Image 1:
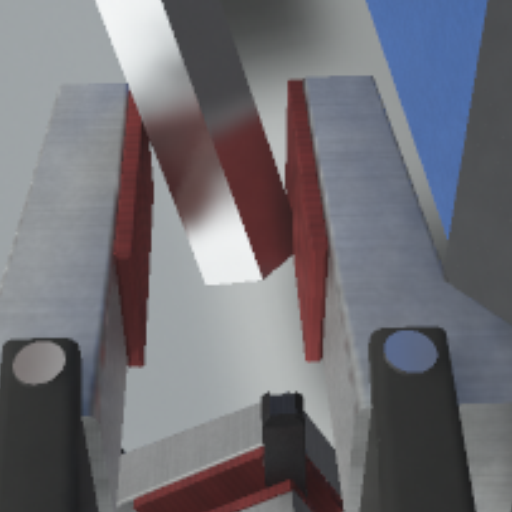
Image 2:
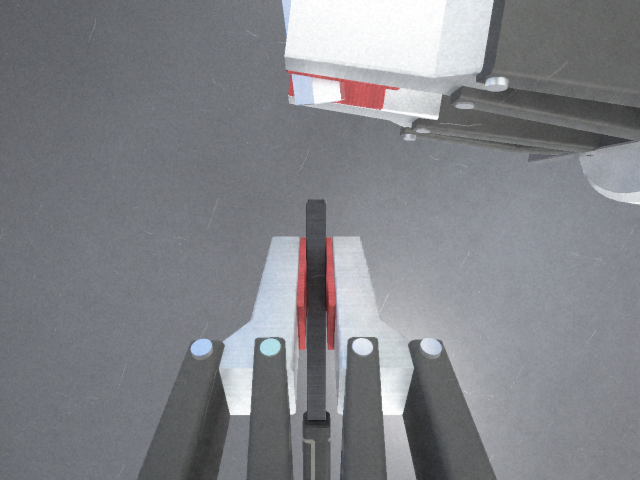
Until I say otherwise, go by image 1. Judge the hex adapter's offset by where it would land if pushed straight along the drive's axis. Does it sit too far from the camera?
No.
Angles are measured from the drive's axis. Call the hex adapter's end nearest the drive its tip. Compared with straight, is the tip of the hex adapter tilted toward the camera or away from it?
The tip is tilted 7° toward the camera.
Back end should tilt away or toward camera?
toward
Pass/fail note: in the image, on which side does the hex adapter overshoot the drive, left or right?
Left
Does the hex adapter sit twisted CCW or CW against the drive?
It sits twisted 15° CCW.
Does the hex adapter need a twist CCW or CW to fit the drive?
It needs a 15° twist CW.
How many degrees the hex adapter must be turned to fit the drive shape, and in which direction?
15° clockwise
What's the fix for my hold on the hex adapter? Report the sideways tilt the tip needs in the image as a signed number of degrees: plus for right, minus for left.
-15°
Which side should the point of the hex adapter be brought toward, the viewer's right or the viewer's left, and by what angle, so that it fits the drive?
The viewer's left, 15°
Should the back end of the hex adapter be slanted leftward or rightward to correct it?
It should be slanted rightward.
